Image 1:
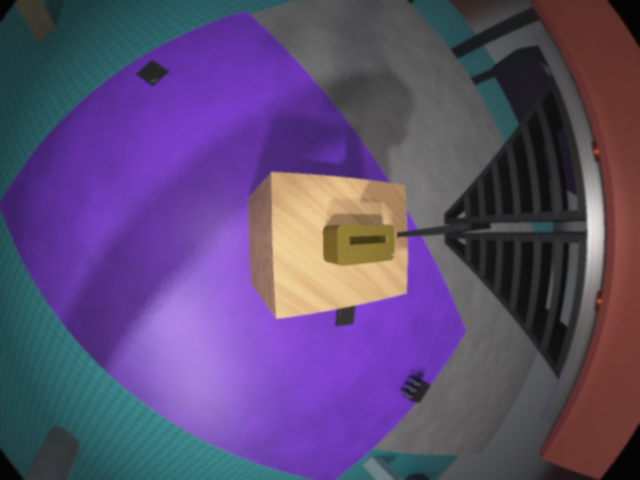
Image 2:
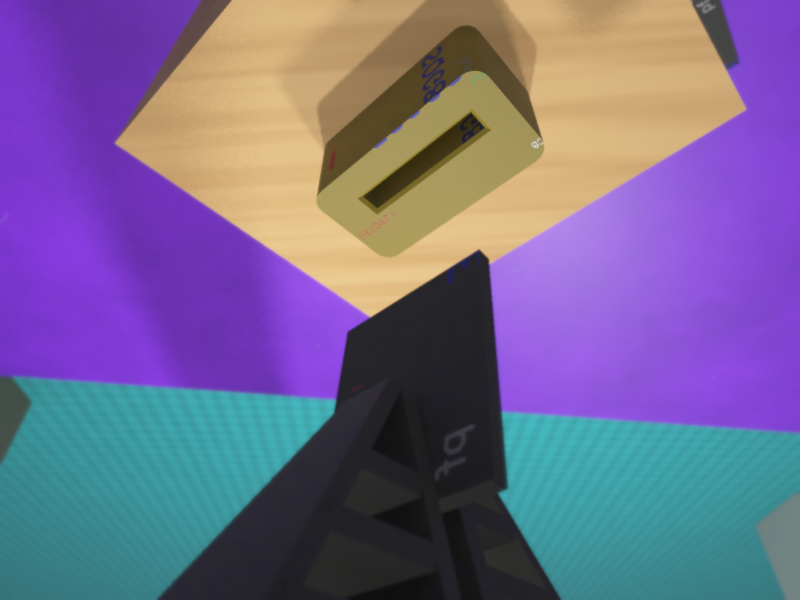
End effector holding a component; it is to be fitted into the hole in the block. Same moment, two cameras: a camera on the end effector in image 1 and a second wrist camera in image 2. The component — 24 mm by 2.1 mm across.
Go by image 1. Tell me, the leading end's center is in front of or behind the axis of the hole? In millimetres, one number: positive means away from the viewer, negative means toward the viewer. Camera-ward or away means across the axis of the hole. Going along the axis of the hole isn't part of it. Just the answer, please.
0.0
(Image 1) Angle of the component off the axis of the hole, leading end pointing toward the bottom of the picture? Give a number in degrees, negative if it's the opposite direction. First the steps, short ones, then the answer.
Leading end at (415, 234)
30 mm back along its center line: (474, 226)
If it were straight, that would be at (474, 234)
The difference has a component of 7.4 px toward the top of the picture
At about 2.81 px/mm, that's 7.4 / 2.81 = 2.6 mm
Its rear end leans asin(2.6 / 30) = 5° that way, so its leading end points toward the bottom of the picture
Answer: 5
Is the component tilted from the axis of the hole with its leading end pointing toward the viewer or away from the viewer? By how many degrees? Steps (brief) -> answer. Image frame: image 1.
Leading end at (415, 234)
30 mm back along its center line: (474, 226)
If it were straight, that would be at (474, 234)
The difference has a component of 0.1 px toward the viewer
At about 1.19 px/mm, that's 0.1 / 1.19 = 0.1 mm
Its rear end leans asin(0.1 / 30) = 0° that way
Answer: 0°
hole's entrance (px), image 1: (369, 239)
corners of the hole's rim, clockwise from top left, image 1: (350, 236), (386, 235), (386, 241), (350, 244)
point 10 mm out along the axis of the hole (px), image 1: (381, 239)
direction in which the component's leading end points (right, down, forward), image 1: [-0.39, 0.08, 0.92]
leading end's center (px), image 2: (413, 296)
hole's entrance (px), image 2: (420, 165)
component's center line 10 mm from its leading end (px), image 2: (410, 351)
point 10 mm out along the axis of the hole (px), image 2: (422, 200)
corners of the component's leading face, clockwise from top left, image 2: (347, 330), (479, 248), (489, 257), (357, 338)
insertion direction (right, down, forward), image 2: [0.00, -0.74, 0.68]
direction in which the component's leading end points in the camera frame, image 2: [0.06, -0.69, 0.72]
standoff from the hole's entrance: 34.3 mm
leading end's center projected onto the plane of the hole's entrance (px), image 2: (410, 154)
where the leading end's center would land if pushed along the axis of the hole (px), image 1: (369, 234)
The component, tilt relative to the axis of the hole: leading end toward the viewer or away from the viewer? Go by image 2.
away
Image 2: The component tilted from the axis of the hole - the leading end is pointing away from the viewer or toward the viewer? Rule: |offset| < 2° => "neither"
away
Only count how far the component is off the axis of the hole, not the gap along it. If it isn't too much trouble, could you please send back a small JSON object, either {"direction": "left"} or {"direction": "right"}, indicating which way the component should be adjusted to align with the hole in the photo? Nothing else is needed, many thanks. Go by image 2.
{"direction": "right"}
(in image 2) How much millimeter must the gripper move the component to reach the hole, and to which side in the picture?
1.8 mm to the right
